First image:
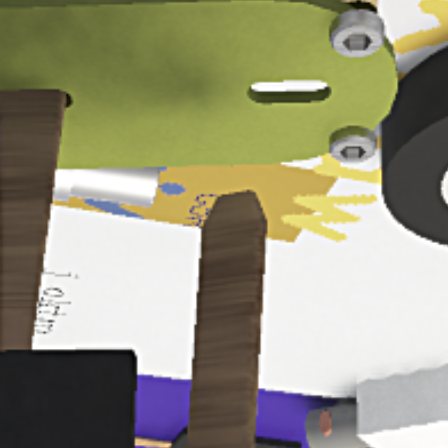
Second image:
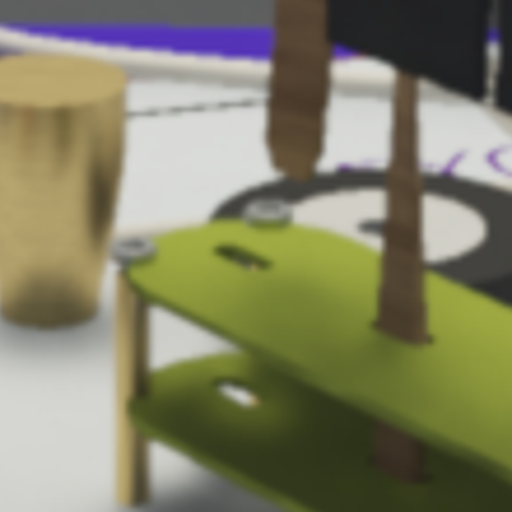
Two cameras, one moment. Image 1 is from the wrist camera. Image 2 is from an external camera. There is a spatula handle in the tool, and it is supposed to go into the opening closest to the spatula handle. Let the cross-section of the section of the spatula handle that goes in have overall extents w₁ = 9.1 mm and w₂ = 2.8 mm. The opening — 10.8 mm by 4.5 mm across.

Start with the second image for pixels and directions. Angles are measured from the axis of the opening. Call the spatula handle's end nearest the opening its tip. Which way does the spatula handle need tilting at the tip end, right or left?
Right

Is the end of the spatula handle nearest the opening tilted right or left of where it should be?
left

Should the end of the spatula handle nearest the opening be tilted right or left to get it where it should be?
right

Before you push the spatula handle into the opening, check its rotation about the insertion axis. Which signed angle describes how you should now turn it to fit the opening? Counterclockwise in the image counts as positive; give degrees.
-23°

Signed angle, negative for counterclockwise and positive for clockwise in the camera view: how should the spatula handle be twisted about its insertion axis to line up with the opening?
23°

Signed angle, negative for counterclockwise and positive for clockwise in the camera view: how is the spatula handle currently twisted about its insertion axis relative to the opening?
-23°

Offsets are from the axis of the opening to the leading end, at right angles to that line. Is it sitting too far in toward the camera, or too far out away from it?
Too far in toward the camera

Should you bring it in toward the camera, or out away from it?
Out away from it

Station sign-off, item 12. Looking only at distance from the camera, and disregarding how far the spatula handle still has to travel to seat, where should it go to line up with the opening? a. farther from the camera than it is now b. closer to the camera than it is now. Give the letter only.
a

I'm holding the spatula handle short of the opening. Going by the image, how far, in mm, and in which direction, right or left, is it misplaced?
6.4 mm, right
